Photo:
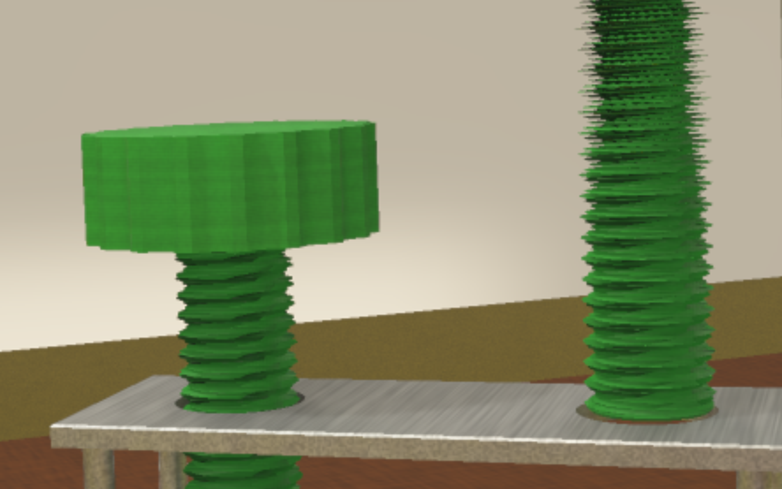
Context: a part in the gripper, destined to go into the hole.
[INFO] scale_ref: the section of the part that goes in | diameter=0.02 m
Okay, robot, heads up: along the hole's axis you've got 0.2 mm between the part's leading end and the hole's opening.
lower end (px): (650, 408)
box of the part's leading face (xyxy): [590, 397, 711, 421]
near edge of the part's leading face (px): (650, 421)
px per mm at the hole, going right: 6.7
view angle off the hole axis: 78°
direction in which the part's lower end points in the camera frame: [0.04, 1.00, 0.07]
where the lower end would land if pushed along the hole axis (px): (650, 410)
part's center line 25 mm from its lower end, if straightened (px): (645, 246)
